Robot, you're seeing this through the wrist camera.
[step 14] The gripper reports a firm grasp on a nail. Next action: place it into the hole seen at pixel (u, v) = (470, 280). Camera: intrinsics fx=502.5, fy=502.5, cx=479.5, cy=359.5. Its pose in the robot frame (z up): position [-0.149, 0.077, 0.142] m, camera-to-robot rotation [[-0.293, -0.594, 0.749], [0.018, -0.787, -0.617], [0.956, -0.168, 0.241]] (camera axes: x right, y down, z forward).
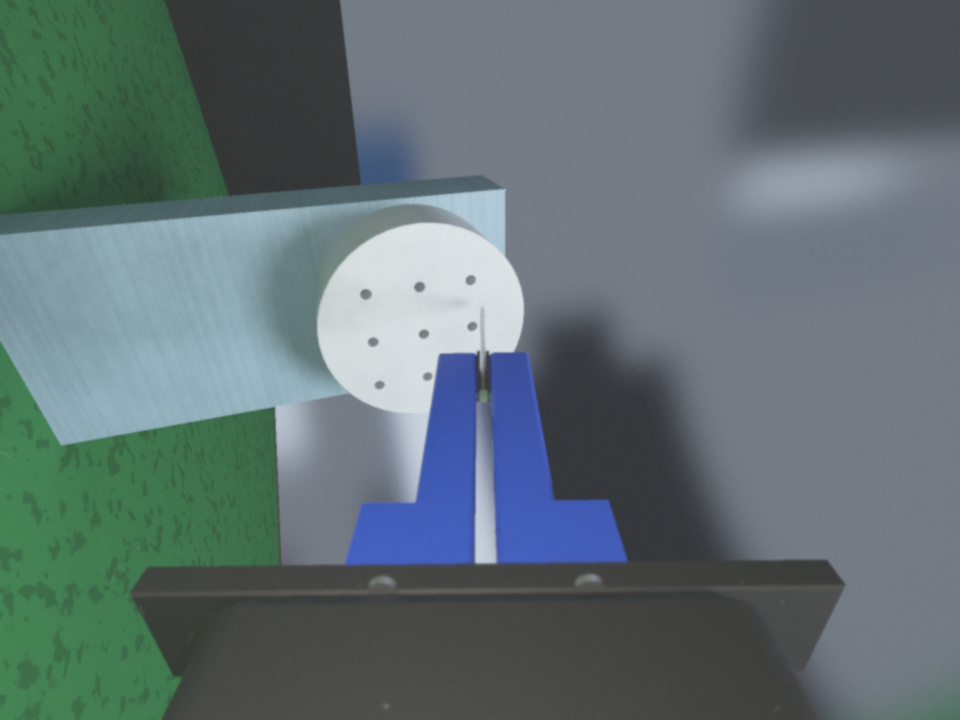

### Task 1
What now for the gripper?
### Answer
Tilt the nail's tail end 17° to the right and 2° toward the bottom of the picture, pivoting on its tip. Shift the nail 3.9 mm to the left and 11.2 mm toward the top of the picture. Then push it straight in.

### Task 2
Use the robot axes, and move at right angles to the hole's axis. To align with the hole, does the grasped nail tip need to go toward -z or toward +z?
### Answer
-z

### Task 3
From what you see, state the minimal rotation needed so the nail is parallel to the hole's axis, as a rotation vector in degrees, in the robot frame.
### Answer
[2, 17, 3]

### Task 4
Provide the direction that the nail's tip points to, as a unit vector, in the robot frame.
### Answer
[0.94, -0.17, 0.29]

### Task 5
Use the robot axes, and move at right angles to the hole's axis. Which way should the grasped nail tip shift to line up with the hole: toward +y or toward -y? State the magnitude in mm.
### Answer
11.2 mm +y
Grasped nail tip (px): [482, 306]
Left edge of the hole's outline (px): [465, 280]
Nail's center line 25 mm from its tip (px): [482, 329]
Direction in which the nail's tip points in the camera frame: [0.00, -0.47, 0.88]
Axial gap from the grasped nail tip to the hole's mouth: 5.2 mm
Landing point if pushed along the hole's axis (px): [479, 302]
